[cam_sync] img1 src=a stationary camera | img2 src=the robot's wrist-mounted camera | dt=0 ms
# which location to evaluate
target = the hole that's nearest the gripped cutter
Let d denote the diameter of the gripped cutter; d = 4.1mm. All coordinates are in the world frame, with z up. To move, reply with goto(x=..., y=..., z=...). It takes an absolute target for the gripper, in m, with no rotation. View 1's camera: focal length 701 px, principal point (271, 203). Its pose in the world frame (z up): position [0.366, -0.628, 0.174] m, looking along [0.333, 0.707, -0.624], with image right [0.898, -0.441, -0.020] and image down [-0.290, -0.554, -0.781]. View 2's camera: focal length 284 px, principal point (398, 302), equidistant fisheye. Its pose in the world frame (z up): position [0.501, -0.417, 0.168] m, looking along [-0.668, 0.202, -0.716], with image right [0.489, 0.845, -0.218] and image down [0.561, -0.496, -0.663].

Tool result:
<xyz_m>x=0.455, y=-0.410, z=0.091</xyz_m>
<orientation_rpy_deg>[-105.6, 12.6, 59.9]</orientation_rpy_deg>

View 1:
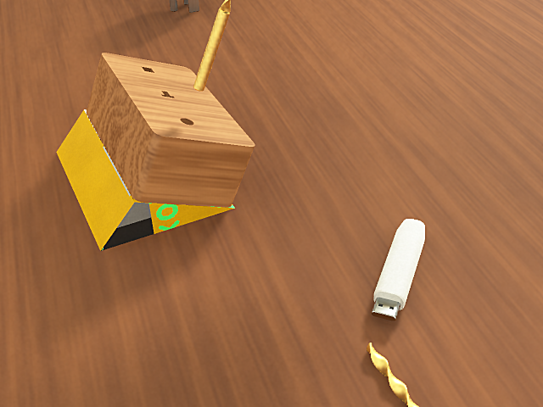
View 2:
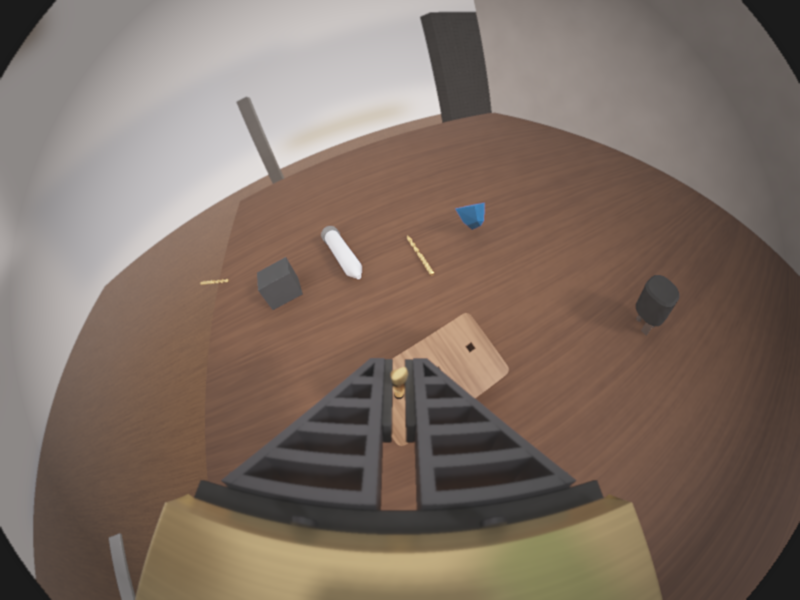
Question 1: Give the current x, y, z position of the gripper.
x=0.455, y=-0.410, z=0.091

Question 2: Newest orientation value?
[-105.6, 12.6, 59.9]

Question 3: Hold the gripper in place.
goto(x=0.455, y=-0.410, z=0.091)
